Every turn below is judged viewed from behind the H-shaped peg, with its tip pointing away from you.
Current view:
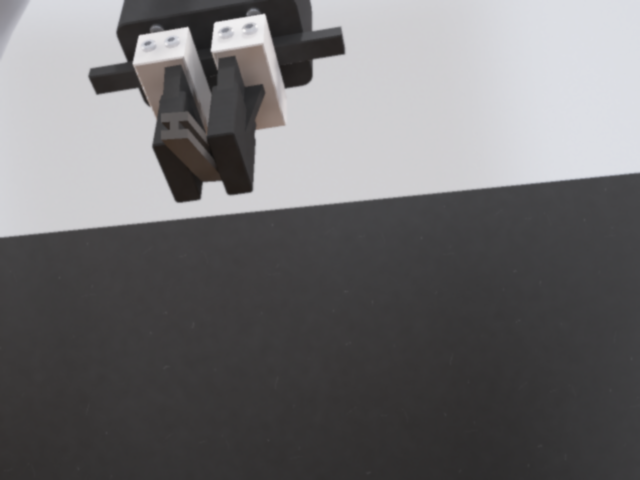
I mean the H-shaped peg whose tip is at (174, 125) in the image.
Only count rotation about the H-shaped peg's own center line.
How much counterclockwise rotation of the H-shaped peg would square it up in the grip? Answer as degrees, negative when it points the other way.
-5
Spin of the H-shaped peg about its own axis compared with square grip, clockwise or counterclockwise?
Counterclockwise
